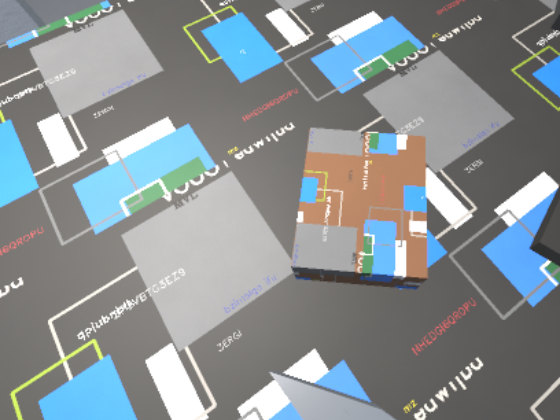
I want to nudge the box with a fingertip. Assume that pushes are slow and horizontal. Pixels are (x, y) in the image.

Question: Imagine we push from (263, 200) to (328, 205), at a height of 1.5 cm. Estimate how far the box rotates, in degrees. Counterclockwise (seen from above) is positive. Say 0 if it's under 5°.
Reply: 0
